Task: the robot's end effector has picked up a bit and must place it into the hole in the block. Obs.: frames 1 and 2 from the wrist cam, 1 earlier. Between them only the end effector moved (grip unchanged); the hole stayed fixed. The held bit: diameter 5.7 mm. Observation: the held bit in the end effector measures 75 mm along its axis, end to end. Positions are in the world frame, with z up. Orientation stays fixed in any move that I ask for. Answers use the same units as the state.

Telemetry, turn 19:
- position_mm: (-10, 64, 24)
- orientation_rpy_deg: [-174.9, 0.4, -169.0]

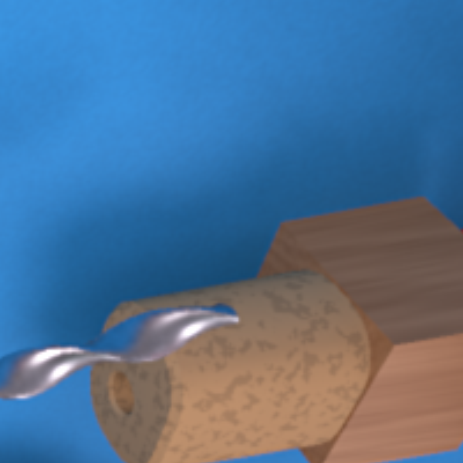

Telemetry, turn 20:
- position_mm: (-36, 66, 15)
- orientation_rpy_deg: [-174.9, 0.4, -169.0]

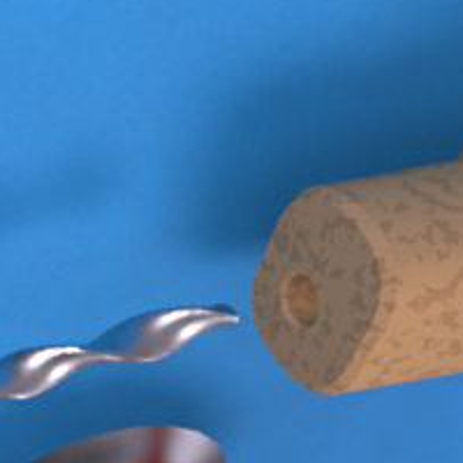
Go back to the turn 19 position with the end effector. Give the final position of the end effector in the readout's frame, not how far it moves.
(-10, 64, 24)
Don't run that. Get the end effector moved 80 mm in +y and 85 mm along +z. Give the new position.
(-36, 146, 100)
